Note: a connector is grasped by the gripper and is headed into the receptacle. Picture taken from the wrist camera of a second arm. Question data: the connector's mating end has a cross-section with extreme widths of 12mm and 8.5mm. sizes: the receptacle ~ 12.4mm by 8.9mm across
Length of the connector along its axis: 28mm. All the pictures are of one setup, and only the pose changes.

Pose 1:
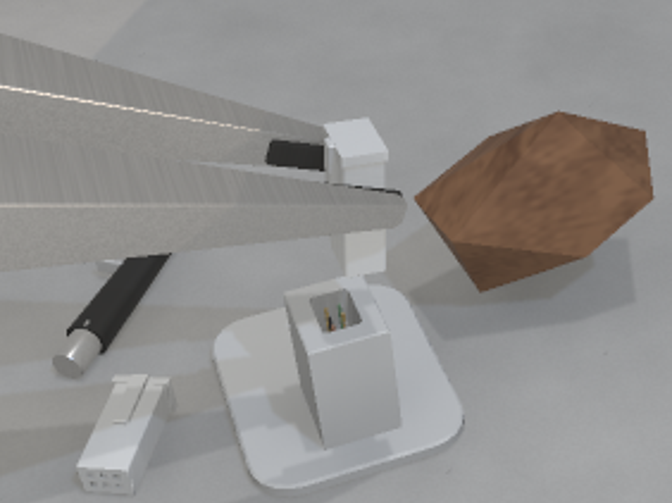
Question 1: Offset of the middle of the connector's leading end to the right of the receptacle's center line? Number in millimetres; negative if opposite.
6.3
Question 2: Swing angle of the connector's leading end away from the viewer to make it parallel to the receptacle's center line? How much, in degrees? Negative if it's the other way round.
4
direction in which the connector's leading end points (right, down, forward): [-0.03, 0.81, 0.58]
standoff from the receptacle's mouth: 20.0 mm

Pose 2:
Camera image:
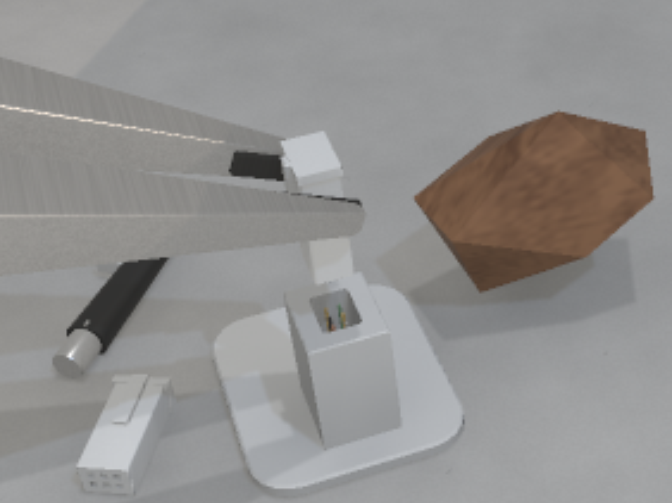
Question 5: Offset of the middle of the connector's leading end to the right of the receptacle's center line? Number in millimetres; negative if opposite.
0.0
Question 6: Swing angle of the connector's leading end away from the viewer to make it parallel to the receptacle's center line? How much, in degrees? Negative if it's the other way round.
0
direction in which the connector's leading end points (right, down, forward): [0.05, 0.76, 0.65]
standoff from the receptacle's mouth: 13.0 mm
